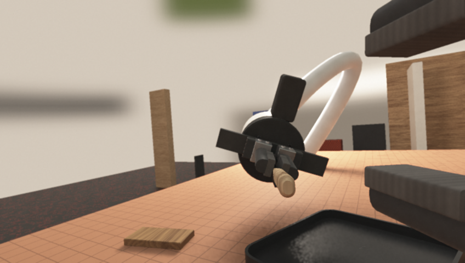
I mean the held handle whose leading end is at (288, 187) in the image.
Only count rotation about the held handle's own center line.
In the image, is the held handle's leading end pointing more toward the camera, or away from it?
toward
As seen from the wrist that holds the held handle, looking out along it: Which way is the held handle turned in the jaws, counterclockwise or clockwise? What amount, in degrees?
clockwise, 19.1°
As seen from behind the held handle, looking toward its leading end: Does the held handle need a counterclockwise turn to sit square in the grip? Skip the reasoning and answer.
yes
